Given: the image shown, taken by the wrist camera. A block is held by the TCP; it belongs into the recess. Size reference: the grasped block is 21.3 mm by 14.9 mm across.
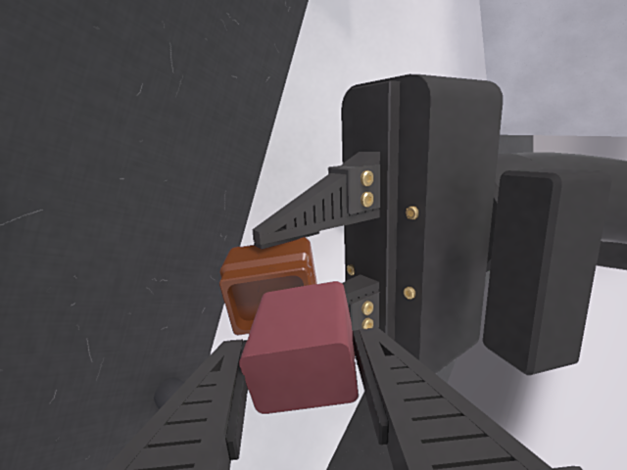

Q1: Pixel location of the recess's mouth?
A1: (268, 303)

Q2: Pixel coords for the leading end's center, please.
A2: (306, 311)

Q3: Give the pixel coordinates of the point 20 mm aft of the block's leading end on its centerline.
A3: (301, 364)

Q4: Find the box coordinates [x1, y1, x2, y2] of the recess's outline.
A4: [225, 274, 310, 331]

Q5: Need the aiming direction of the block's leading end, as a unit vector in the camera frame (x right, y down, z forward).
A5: [0.04, -0.34, 0.94]

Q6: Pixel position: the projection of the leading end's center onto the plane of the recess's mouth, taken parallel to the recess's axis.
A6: (306, 282)

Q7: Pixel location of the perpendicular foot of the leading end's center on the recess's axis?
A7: (263, 335)

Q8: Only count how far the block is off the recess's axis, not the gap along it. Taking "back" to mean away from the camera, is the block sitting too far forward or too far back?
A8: too far forward

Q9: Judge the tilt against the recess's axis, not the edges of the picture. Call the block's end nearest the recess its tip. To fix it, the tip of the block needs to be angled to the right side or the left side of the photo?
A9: It needs to be angled to the left side.

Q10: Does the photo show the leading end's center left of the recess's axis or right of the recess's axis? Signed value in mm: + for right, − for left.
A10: 10.9

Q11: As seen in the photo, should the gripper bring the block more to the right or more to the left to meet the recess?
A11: It should bring it more to the left.

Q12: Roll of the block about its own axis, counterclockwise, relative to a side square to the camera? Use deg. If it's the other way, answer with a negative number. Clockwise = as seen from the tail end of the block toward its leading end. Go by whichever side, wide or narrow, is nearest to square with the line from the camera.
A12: 17

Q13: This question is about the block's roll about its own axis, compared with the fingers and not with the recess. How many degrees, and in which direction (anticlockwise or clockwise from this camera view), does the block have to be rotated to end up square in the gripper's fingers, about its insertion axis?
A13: 9°, clockwise

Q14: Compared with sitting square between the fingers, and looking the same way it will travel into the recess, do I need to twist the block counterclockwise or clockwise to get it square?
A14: clockwise

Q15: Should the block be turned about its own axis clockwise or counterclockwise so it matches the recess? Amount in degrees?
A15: clockwise, 3°
